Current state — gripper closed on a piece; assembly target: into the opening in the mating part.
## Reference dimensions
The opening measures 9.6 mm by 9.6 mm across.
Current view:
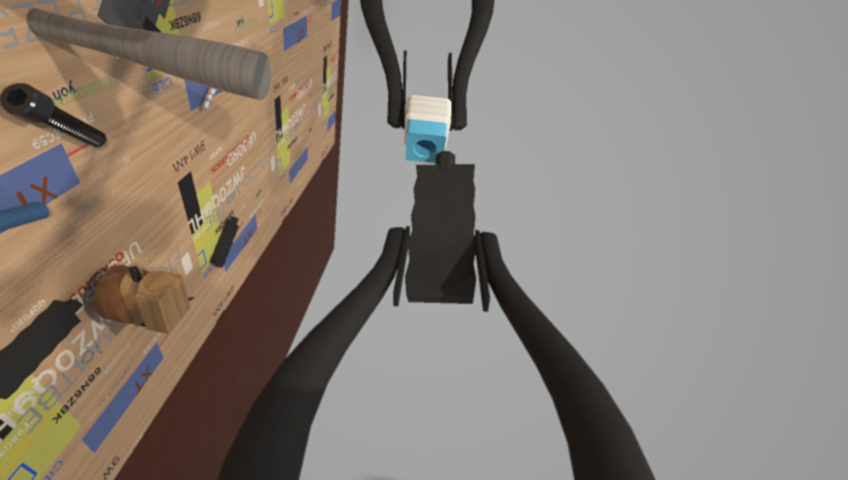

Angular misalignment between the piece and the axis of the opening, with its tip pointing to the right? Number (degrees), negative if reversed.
0
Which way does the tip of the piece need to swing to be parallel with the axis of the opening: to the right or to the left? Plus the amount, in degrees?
0°
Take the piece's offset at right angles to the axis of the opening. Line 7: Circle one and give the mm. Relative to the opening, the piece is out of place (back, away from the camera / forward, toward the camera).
Back, away from the camera, 1.7 mm
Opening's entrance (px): (425, 148)
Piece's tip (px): (445, 157)
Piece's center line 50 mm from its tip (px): (441, 256)
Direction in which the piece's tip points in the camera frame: [0.06, -0.85, 0.52]
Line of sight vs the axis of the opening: 45°
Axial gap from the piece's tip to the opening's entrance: 3.0 mm
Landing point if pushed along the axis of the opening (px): (446, 152)
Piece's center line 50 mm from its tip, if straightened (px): (441, 256)
